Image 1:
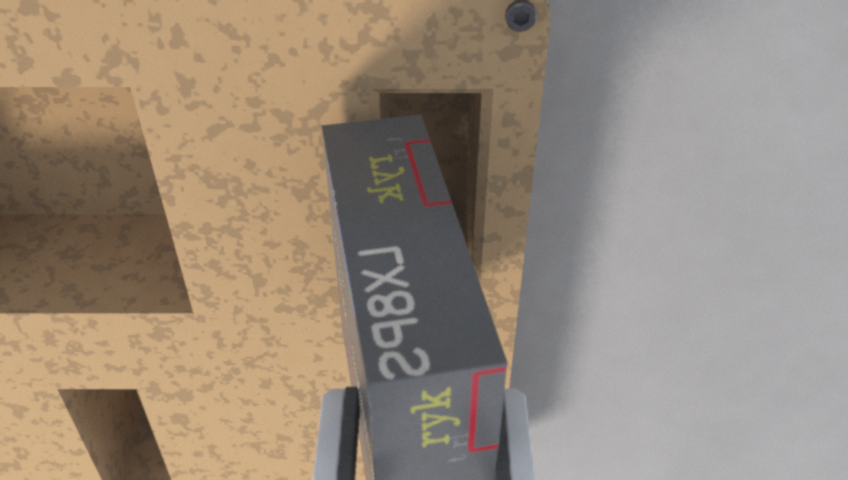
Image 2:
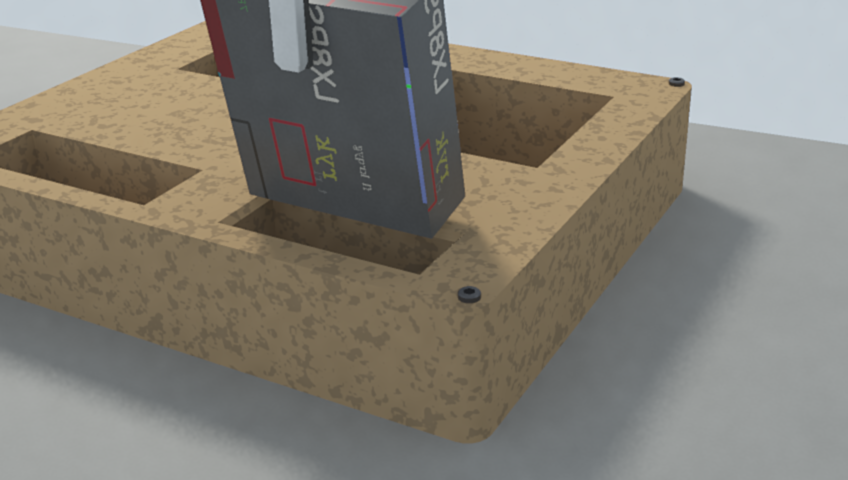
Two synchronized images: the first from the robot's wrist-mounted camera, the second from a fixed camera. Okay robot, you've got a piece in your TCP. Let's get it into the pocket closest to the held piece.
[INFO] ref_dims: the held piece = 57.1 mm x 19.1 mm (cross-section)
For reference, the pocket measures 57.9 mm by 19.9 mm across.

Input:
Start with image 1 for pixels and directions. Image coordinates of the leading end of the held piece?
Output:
(377, 232)
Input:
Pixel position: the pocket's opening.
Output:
(429, 213)
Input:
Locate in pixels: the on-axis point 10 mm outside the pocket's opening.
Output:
(430, 244)
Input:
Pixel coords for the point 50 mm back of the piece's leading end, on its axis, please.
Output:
(421, 424)
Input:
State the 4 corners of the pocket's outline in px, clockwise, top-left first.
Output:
(378, 98), (482, 98), (470, 306), (387, 306)
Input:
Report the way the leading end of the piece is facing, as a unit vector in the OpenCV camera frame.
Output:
[-0.19, -0.65, 0.73]
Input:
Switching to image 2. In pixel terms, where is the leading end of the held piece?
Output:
(355, 195)
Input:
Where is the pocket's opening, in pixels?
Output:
(339, 228)
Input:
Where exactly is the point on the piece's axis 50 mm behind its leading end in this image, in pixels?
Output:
(324, 29)
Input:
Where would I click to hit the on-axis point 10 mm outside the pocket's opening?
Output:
(337, 193)
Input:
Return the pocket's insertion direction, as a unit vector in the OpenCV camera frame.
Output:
[0.02, 0.88, 0.47]
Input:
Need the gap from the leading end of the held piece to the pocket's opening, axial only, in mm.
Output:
4.1 mm
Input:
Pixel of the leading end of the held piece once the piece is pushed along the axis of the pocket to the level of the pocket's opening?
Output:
(356, 209)
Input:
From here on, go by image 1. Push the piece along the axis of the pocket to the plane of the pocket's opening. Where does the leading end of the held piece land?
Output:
(378, 220)
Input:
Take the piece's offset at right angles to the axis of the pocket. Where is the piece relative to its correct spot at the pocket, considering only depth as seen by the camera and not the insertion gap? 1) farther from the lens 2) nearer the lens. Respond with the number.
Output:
1
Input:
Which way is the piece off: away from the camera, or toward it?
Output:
away
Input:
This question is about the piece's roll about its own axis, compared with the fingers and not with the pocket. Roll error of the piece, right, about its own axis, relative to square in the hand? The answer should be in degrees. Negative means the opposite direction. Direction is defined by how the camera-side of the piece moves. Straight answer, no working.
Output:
0
